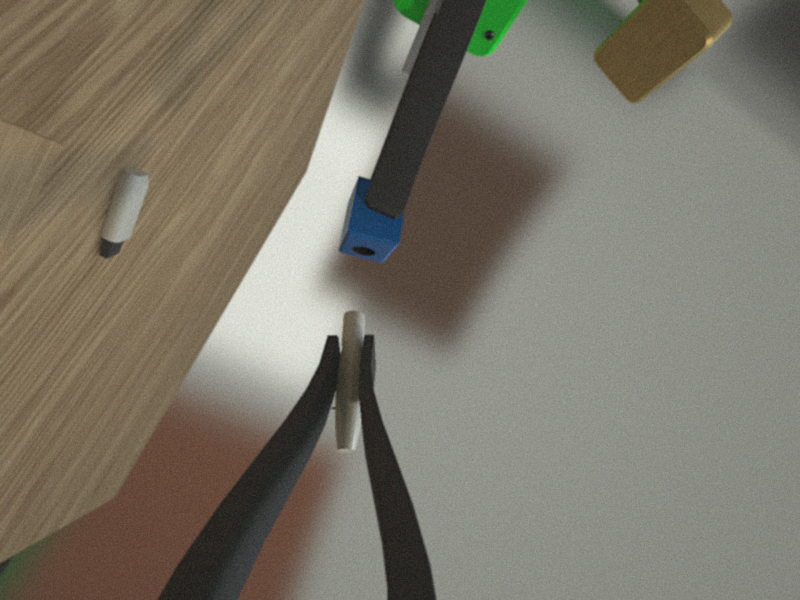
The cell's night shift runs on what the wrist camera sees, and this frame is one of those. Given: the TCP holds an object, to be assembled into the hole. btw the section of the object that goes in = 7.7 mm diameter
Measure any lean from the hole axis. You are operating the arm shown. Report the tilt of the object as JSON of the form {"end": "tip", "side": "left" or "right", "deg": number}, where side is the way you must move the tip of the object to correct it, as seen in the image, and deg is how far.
{"end": "tip", "side": "right", "deg": 6}
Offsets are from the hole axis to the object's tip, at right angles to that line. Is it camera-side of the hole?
No.
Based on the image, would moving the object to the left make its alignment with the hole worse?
No
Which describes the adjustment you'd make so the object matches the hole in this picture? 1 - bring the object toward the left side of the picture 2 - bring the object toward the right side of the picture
1
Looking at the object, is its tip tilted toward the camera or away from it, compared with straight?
away
